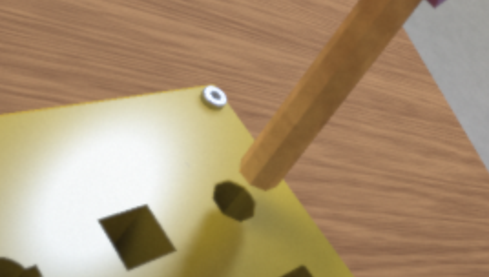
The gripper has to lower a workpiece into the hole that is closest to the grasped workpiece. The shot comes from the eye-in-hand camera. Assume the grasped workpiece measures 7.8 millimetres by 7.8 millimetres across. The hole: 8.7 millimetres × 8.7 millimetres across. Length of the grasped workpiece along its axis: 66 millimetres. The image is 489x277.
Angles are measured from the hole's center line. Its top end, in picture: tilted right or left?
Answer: left
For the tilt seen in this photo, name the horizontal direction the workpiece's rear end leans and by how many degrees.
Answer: Left, 3°
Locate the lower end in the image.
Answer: [258, 173]
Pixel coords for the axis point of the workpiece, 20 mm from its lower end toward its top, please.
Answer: [315, 98]
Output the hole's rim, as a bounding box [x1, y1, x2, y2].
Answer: [213, 180, 255, 220]
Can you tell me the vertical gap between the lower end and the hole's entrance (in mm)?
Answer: 7.9
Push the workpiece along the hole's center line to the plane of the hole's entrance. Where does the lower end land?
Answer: [236, 199]
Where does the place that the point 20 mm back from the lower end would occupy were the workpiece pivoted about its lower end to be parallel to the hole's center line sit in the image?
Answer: [320, 101]
